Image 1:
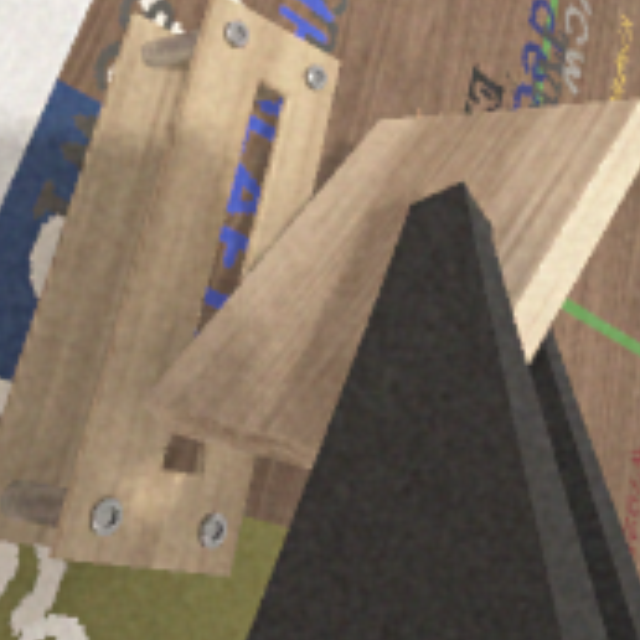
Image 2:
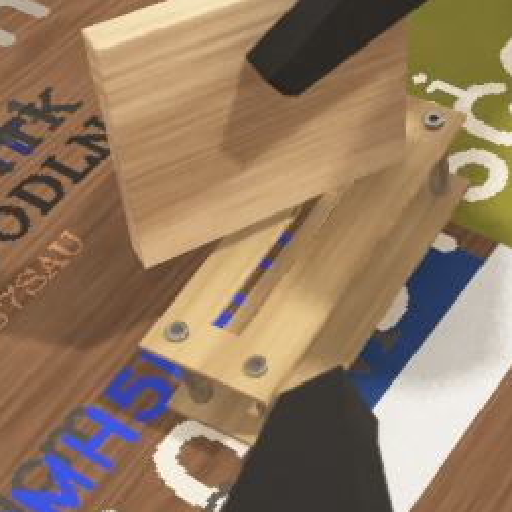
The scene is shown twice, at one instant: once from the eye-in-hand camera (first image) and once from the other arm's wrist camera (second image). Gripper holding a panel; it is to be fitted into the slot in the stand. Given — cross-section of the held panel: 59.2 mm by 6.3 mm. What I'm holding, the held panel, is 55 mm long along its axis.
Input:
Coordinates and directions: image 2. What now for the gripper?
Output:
Tilt the panel's rear end 5.9 degrees left, pivoting on its leading end. Roll it 29.2 degrees counterclockwise, as seen from its rear end. Shift the panel 5.1 mm right and 2.0 mm towards the camera. Then push it straight in.
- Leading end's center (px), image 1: (284, 258)
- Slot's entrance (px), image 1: (232, 264)
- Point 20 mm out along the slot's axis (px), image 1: (322, 259)
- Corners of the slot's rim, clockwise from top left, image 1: (261, 80), (290, 95), (200, 475), (163, 469)
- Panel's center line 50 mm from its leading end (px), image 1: (528, 271)
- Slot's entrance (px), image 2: (304, 221)
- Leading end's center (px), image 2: (274, 202)
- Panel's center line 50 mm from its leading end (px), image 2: (255, 6)
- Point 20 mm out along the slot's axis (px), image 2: (289, 156)
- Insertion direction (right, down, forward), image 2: [0.07, 0.64, 0.77]
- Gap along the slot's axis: 5.9 mm
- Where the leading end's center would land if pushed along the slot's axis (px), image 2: (279, 220)
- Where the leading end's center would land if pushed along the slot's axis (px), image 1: (259, 259)
